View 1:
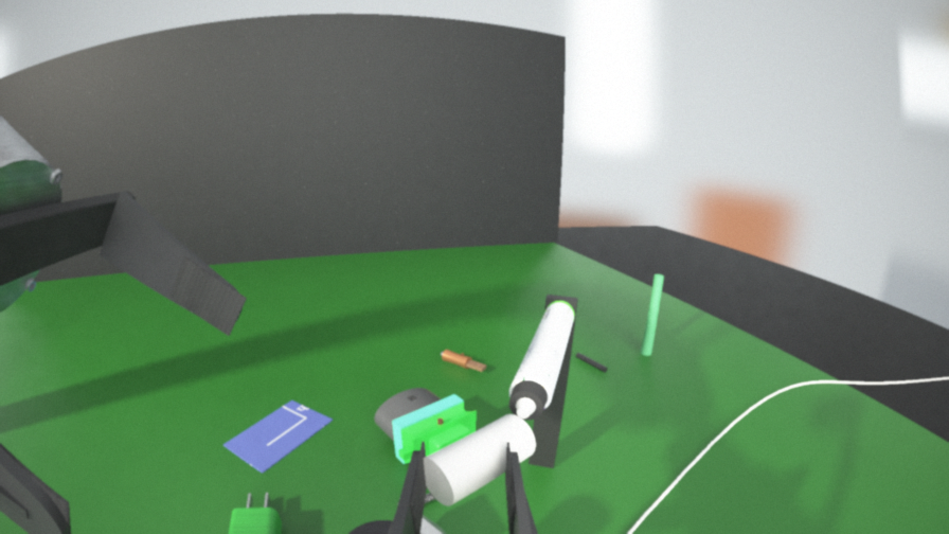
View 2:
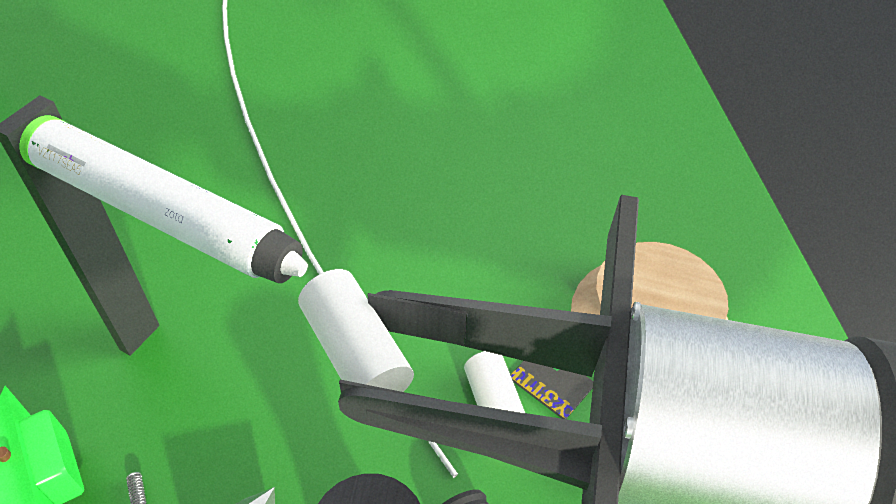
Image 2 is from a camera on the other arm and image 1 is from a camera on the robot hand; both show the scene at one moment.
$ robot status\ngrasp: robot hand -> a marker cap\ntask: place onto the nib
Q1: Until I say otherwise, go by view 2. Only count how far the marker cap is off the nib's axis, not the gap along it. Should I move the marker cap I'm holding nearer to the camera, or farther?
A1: I should move it nearer.
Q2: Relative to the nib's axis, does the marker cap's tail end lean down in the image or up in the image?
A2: down
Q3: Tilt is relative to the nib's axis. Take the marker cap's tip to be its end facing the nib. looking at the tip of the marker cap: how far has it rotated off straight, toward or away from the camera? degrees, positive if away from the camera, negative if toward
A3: +16°
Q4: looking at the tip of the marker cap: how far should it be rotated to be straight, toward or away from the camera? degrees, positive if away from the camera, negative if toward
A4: -16°
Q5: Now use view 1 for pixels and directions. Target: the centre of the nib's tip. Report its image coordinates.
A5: (522, 413)
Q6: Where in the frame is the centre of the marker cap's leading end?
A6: (517, 435)
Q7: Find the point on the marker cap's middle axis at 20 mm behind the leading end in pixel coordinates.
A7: (477, 459)
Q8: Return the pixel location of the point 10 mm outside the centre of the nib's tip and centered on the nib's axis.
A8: (516, 428)
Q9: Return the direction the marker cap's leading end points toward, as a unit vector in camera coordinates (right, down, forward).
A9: [0.74, -0.18, 0.65]
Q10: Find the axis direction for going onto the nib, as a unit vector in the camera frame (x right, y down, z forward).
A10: [0.31, -0.27, 0.91]
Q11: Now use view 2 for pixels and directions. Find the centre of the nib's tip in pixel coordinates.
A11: (302, 269)
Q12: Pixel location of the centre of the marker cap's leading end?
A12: (325, 290)
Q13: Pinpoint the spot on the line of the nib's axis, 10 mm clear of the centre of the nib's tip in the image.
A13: (330, 283)
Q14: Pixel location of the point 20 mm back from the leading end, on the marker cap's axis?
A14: (355, 339)
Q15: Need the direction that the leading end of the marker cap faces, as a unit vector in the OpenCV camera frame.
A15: [-0.51, -0.68, 0.53]
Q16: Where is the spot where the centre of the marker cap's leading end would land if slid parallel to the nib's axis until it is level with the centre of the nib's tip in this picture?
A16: (305, 279)
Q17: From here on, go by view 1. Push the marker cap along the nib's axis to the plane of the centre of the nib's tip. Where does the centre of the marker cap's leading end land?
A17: (522, 424)
